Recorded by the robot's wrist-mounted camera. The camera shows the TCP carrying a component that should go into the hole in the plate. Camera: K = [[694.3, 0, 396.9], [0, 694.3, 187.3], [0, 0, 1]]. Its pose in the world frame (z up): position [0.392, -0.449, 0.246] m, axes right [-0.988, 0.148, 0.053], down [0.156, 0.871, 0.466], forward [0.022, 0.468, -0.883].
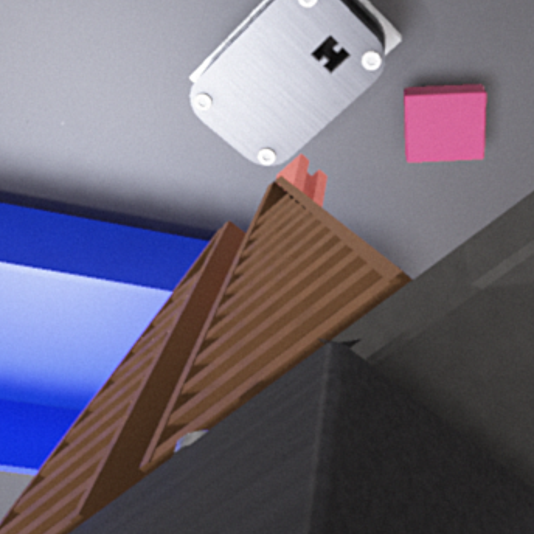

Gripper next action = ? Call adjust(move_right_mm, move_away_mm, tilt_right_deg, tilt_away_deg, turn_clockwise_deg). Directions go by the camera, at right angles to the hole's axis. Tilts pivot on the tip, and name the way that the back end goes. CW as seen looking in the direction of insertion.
adjust(0.0, 0.1, 0, 0, 0)
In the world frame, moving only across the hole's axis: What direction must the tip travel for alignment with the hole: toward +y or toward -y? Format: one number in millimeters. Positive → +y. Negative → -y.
0.1
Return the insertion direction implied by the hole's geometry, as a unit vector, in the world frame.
[-0.06, -0.04, -1.00]
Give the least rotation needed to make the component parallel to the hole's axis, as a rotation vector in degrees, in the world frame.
[0, 0, 0]
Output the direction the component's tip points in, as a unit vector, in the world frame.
[-0.06, -0.04, -1.00]
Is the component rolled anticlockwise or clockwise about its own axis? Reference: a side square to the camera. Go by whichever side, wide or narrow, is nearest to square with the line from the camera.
clockwise
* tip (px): (302, 175)
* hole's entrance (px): (330, 54)
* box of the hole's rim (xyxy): [312, 37, 349, 71]
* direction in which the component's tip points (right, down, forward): [0.00, -0.51, 0.86]
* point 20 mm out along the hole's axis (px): (324, 81)
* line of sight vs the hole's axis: 20.4 degrees
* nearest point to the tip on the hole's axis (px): (302, 175)
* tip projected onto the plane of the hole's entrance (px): (330, 54)
